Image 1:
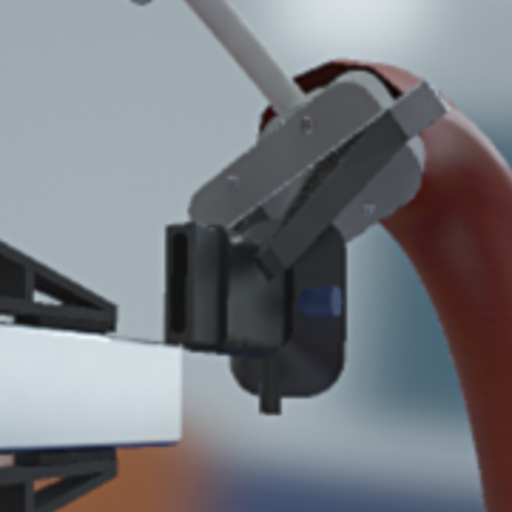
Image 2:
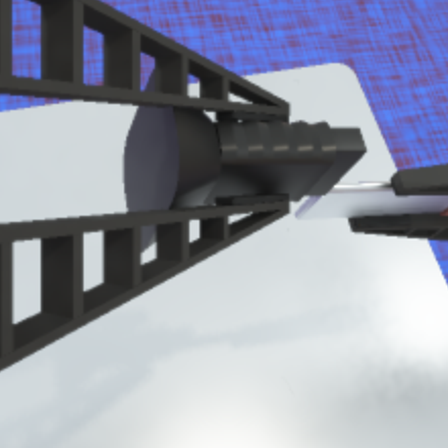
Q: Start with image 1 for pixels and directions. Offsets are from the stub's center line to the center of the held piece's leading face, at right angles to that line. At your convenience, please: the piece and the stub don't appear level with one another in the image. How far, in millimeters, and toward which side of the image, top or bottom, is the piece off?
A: Toward the top, 26 mm
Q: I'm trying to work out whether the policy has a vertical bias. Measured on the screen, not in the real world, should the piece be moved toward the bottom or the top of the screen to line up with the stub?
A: Bottom
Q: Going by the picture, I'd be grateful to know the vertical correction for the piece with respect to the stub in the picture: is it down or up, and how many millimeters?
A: Down, 26 mm
